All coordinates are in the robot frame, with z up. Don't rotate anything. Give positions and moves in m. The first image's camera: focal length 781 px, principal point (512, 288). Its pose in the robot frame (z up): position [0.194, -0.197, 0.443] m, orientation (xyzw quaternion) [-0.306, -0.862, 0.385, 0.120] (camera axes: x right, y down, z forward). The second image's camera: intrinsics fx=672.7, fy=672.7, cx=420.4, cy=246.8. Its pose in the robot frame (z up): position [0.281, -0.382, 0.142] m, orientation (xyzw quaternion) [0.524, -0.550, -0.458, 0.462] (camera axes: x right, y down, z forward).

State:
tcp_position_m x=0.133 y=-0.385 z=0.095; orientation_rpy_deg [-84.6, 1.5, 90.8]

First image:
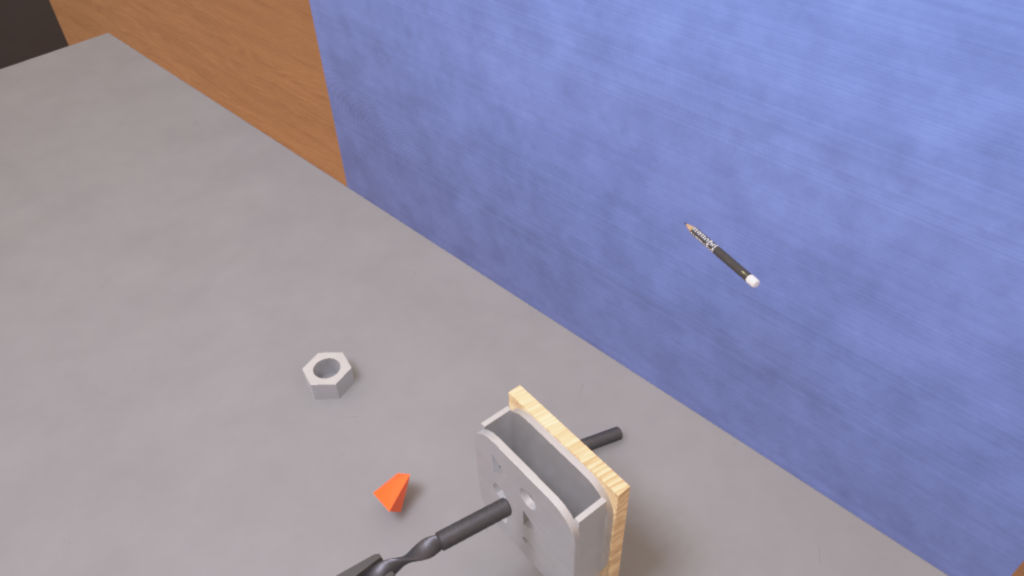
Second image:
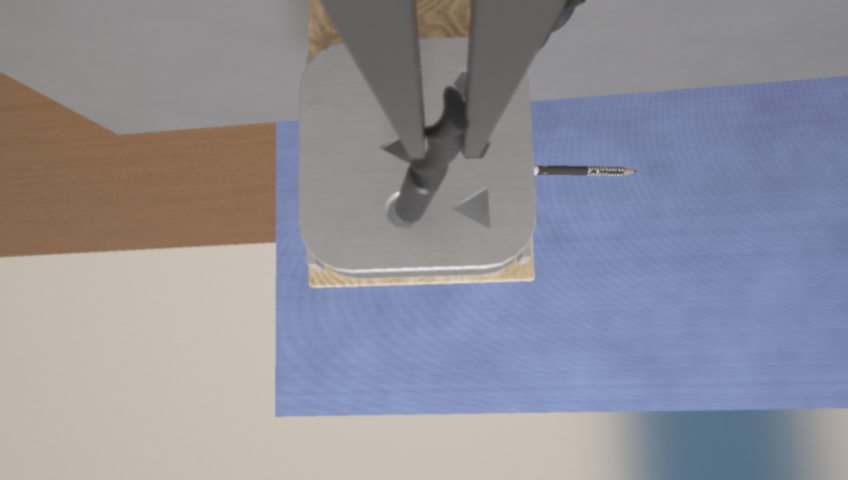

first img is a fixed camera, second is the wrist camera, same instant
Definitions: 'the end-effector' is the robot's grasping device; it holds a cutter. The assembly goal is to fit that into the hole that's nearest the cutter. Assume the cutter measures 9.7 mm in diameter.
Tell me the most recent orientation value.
[-84.6, 1.5, 90.8]
